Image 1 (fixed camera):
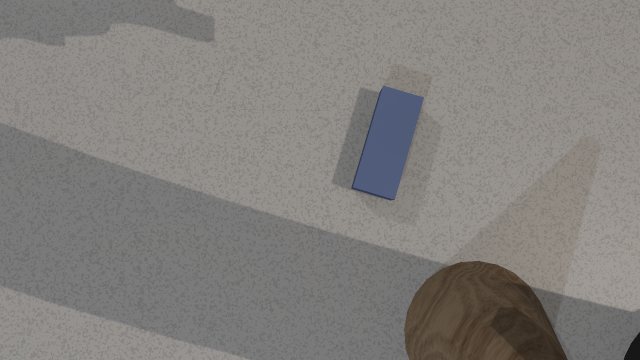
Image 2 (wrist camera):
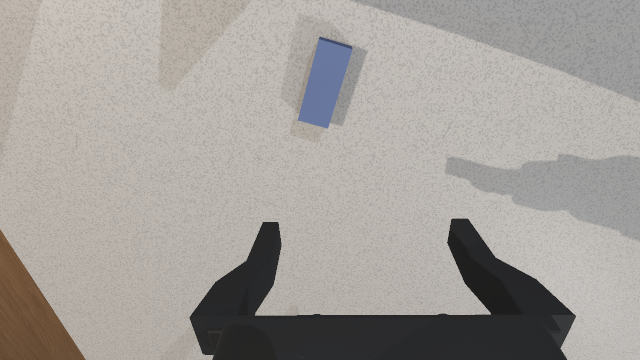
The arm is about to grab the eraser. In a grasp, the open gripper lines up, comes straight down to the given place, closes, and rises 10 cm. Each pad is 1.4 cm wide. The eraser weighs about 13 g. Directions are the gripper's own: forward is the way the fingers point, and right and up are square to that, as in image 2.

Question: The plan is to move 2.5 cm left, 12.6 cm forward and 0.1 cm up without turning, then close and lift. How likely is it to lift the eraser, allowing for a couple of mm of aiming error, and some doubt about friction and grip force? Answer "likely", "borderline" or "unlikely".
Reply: borderline
